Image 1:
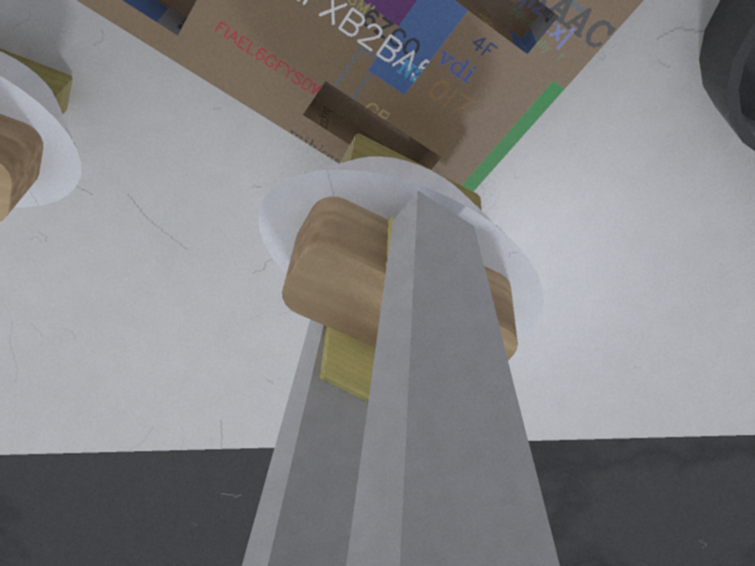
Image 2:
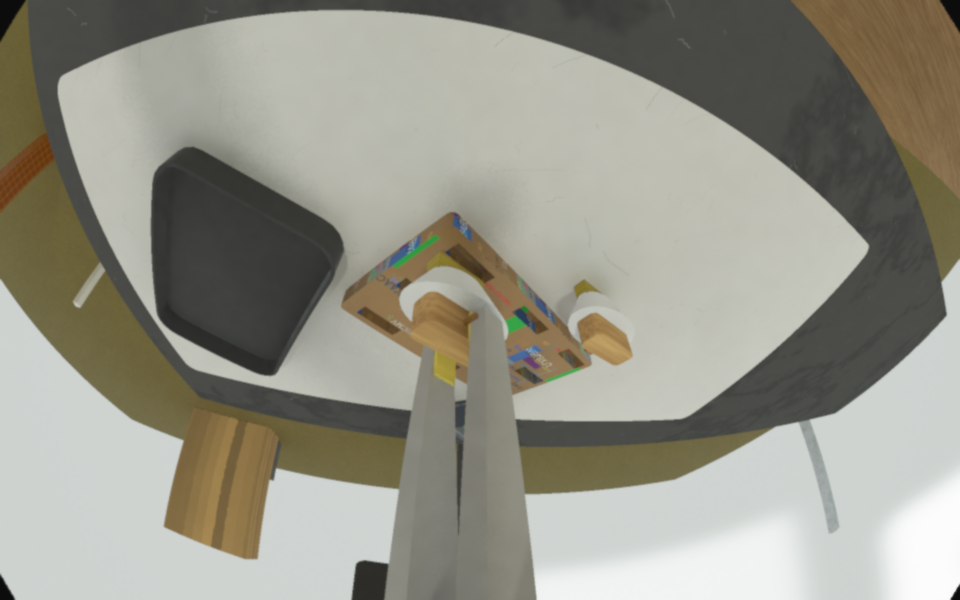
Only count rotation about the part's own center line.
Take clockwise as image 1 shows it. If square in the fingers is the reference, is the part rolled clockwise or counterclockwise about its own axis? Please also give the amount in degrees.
Counterclockwise, 6°
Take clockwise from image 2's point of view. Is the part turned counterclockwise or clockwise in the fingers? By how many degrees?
Counterclockwise, 6°
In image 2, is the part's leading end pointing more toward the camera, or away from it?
Away
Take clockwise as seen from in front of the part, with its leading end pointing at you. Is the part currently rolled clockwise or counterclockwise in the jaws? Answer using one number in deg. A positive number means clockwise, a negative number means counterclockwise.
6
